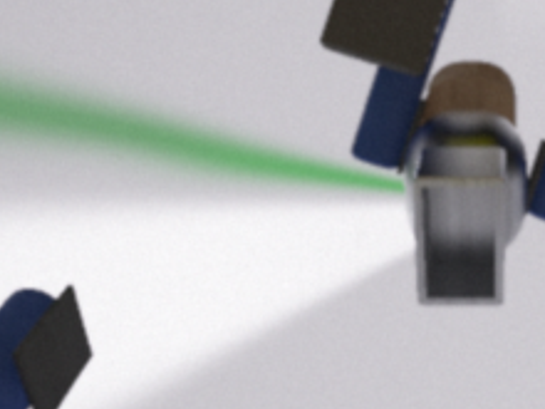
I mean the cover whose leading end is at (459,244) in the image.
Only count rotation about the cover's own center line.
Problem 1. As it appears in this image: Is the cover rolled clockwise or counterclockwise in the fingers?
Counterclockwise
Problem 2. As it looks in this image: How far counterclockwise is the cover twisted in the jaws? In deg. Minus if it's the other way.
19
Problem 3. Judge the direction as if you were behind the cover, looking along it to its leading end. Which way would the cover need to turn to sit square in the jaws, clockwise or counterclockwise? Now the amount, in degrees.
19 degrees counterclockwise
